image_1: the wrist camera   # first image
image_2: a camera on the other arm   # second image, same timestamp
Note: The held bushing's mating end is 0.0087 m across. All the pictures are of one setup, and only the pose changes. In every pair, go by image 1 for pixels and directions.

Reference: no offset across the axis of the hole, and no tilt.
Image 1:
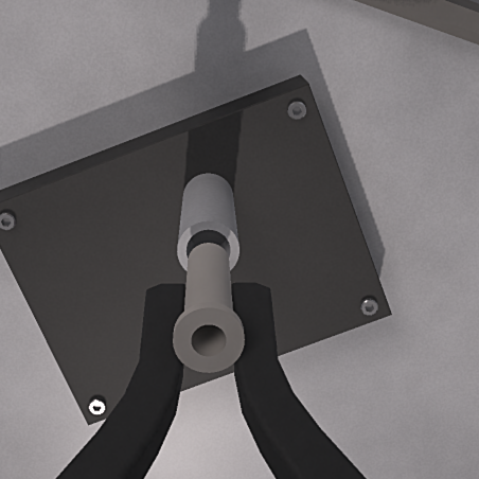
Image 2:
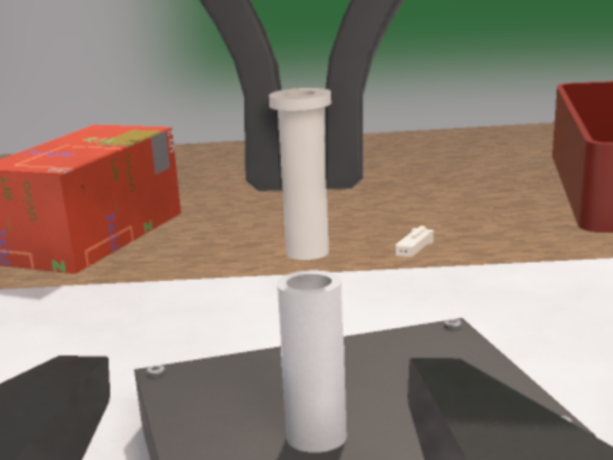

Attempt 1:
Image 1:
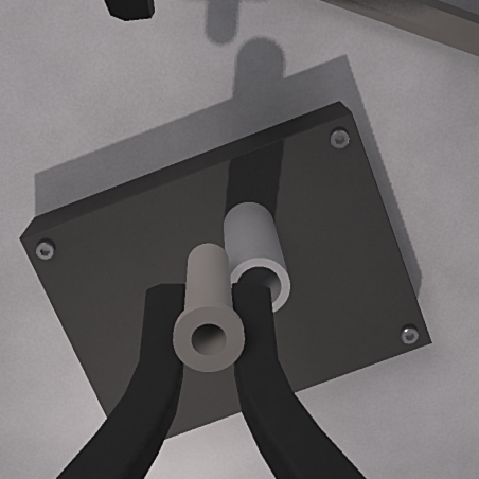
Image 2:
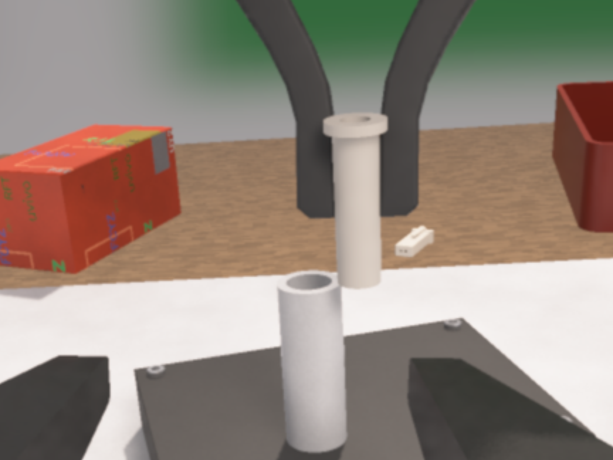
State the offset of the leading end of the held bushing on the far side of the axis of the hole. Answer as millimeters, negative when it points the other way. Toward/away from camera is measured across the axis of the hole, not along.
-7.8
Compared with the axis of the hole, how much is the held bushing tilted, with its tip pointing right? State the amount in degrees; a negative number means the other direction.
0
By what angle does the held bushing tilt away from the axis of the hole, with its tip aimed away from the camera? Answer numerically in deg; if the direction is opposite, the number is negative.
0
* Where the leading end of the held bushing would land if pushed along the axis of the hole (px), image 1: (208, 257)

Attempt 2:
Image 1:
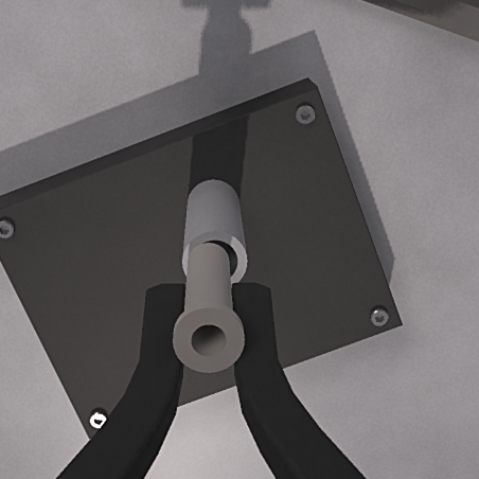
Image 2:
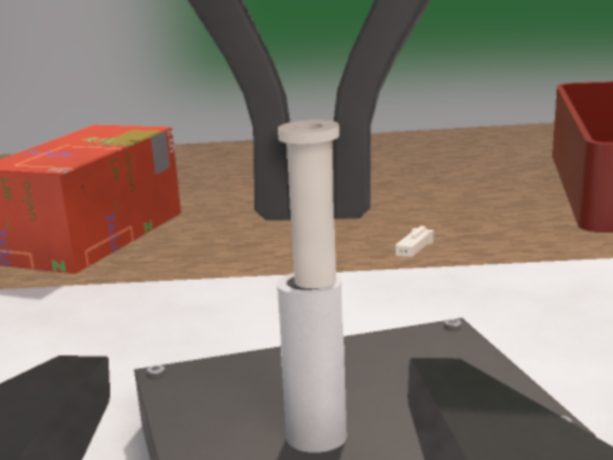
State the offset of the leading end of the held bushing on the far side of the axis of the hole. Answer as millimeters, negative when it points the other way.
0.0
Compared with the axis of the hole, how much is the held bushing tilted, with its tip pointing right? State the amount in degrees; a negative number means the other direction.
0
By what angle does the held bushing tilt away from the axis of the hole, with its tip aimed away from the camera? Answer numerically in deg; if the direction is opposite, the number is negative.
0
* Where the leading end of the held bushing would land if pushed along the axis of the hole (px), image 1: (208, 262)

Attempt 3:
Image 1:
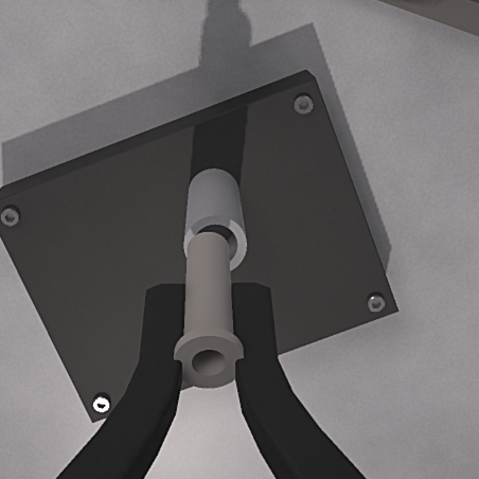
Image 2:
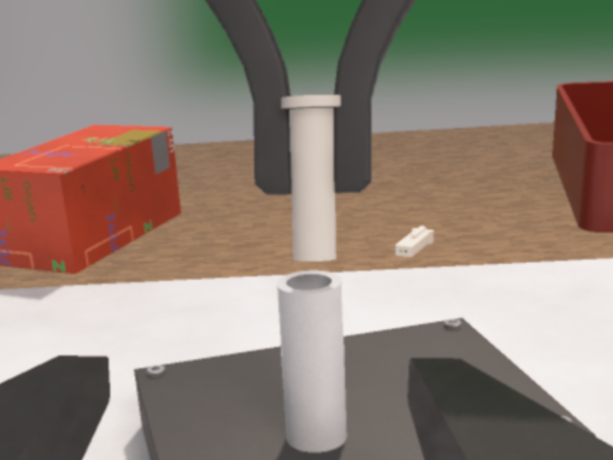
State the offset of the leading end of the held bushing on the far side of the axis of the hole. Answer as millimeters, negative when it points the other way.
-1.4
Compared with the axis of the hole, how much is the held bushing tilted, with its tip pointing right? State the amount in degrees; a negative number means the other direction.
0
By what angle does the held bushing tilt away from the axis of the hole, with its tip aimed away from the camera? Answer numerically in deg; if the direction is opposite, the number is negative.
-14
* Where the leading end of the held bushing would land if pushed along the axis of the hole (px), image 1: (208, 239)

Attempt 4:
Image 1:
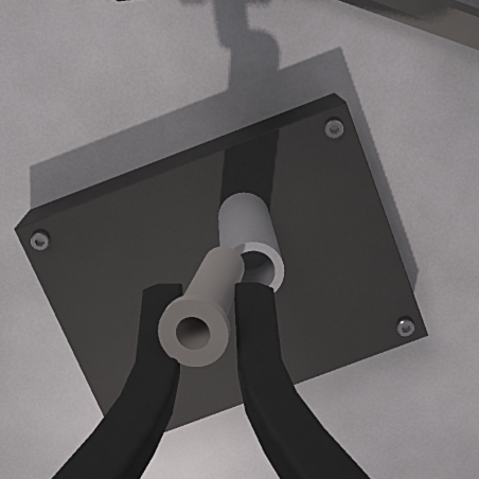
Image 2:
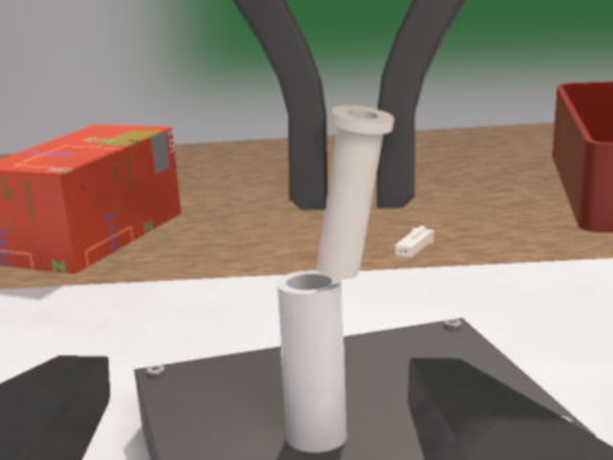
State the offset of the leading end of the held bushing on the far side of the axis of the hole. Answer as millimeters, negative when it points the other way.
-3.5
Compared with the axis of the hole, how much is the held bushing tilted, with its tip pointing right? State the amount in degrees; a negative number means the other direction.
10
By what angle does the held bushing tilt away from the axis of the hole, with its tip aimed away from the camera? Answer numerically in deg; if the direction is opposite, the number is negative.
4
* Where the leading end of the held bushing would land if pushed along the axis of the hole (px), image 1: (223, 260)
